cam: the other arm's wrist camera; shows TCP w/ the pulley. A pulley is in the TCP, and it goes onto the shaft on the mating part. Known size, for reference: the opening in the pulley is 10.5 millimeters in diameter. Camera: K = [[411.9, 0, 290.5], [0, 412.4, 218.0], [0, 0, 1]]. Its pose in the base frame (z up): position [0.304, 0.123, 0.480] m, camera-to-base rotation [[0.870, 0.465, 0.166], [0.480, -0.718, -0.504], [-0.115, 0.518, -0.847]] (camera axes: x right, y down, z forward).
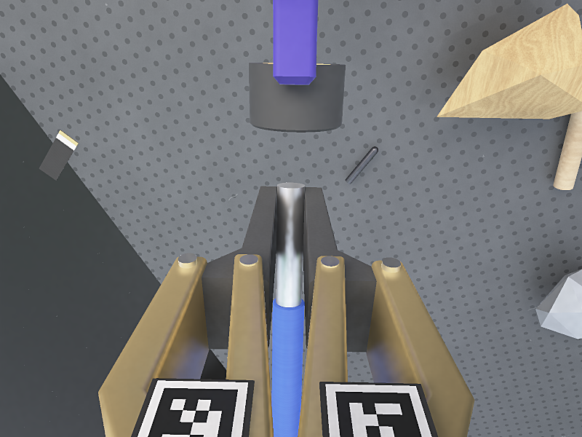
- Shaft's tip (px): (291, 185)
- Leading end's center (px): (295, 124)
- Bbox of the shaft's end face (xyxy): [277, 182, 305, 188]
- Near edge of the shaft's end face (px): (290, 188)
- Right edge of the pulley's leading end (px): (341, 125)
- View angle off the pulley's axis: 81 deg
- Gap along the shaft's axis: 21 mm
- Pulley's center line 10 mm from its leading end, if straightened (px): (296, 94)
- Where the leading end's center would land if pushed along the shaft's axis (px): (294, 184)

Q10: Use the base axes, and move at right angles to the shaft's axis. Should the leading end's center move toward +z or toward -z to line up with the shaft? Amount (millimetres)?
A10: +z, 2 mm

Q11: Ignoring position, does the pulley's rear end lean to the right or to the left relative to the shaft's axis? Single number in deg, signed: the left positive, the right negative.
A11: 0

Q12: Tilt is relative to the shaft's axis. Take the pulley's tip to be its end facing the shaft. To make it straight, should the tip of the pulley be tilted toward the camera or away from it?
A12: The tip should be tilted 5° toward the camera.

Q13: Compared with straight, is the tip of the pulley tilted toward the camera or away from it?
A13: The tip is tilted 5° away from the camera.

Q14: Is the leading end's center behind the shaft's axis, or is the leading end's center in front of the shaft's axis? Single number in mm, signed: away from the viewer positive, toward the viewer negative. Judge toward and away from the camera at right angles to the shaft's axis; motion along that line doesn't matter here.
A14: 2

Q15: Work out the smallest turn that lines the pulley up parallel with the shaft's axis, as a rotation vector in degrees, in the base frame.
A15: [-4, -2, 0]

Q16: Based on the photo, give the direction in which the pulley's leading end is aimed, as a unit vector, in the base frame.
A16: [0.48, -0.86, 0.17]
